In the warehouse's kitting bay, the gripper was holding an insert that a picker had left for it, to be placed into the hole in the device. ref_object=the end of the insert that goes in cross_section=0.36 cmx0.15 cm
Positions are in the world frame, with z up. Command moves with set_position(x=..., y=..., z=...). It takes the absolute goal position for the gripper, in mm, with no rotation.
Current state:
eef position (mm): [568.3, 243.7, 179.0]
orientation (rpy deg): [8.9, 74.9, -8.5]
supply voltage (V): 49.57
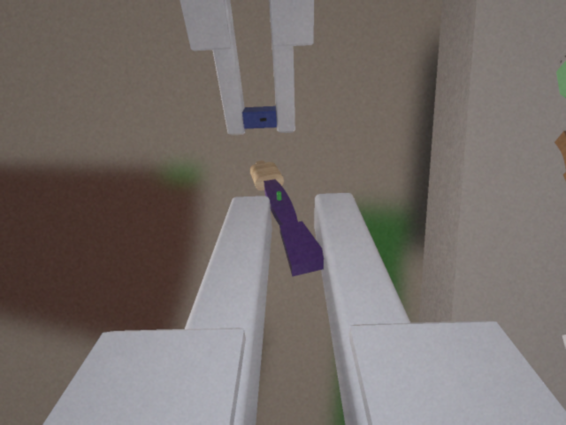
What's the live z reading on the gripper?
179.0
